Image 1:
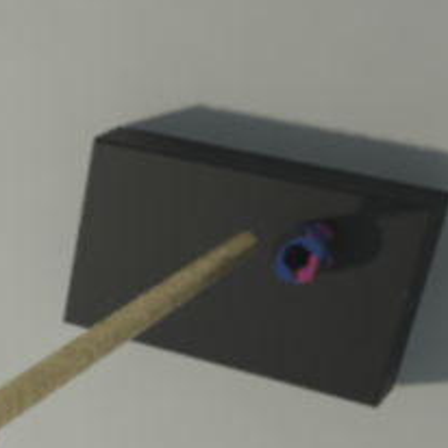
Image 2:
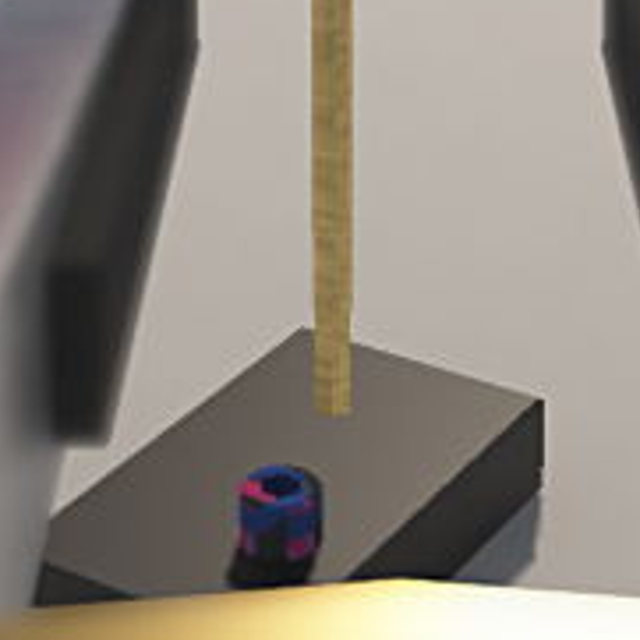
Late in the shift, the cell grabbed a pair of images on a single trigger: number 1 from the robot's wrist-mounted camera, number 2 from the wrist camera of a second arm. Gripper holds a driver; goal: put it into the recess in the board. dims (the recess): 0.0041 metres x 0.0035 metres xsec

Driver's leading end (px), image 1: (245, 243)
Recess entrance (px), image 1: (296, 257)
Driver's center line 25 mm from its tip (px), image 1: (173, 291)
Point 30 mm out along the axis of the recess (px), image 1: (221, 316)
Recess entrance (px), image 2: (280, 485)
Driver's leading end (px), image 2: (332, 409)
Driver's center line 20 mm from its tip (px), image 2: (332, 205)
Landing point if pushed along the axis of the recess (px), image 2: (333, 461)
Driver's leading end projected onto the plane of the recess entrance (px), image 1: (258, 234)
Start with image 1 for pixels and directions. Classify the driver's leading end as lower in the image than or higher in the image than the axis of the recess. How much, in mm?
2.3 mm higher
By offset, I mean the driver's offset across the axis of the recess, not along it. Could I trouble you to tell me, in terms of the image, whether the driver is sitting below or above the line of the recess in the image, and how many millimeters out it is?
Above, 2.3 mm
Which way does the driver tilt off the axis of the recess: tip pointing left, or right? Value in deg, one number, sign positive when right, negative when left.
1
